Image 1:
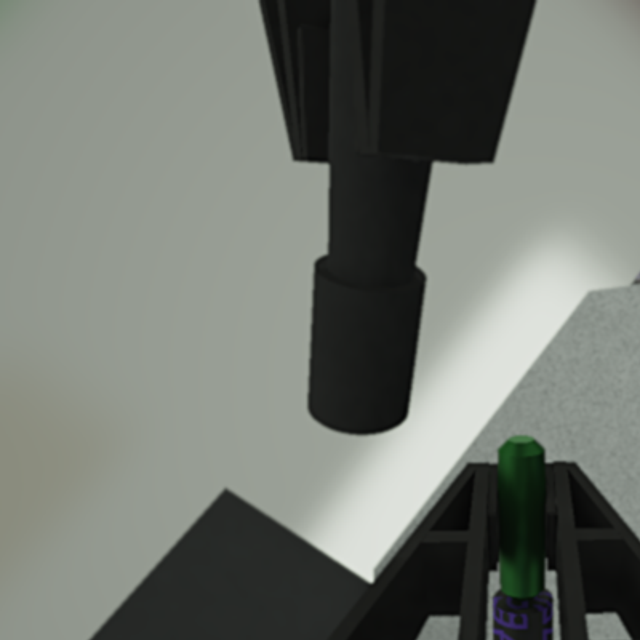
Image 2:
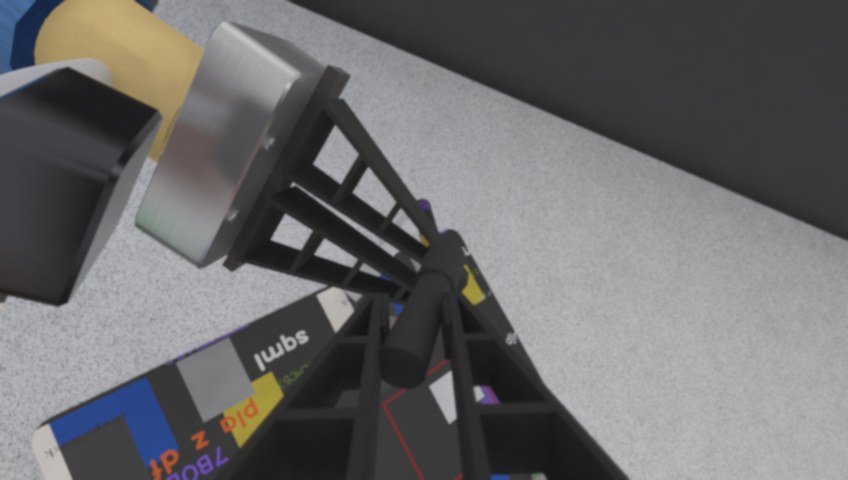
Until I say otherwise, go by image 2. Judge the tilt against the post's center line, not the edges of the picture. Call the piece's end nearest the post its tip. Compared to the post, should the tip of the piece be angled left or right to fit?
Left.
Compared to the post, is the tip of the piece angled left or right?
Right.
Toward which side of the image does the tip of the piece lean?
Right
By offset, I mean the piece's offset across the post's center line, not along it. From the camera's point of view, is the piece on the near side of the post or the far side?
The near side.
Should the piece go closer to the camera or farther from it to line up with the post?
Farther
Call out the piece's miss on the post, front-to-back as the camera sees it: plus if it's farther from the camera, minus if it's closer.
-28.1 mm
